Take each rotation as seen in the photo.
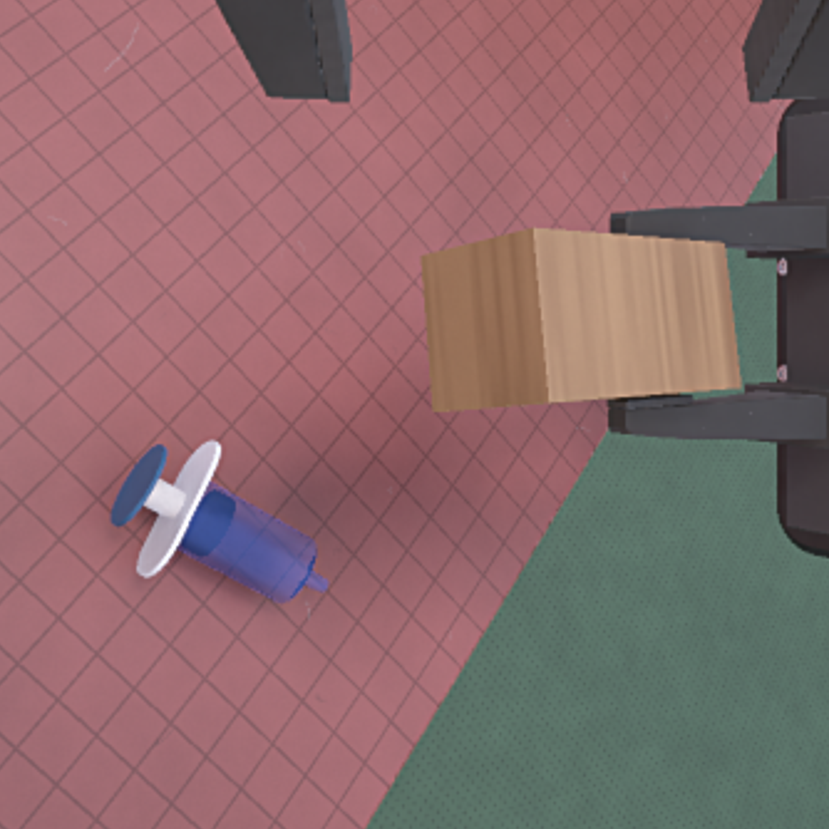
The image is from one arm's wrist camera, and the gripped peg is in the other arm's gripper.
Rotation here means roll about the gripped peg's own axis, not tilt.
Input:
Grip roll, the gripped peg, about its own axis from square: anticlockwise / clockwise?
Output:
anticlockwise
